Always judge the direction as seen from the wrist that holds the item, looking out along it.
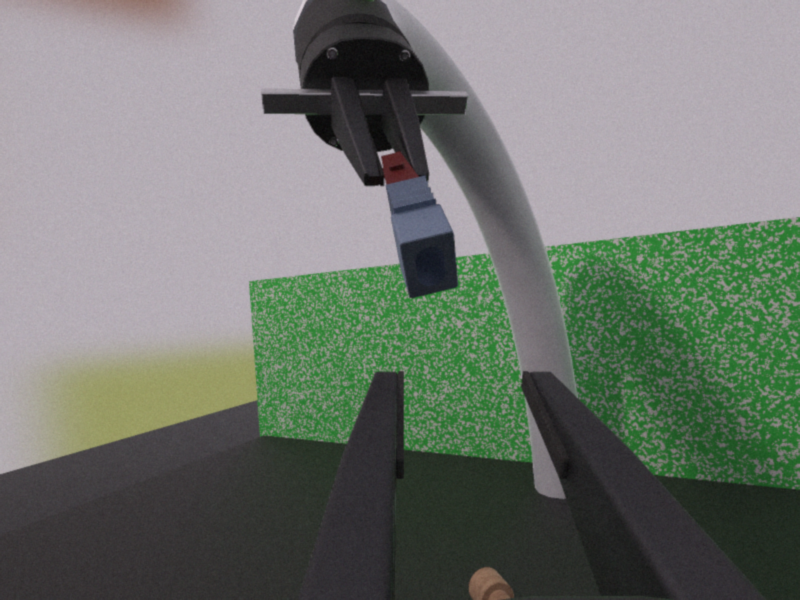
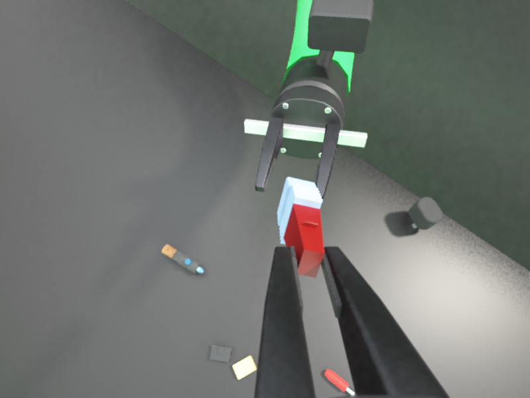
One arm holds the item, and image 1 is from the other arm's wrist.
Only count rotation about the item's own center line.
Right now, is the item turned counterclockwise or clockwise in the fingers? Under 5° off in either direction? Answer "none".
Clockwise
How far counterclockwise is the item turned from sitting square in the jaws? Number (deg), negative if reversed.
-13
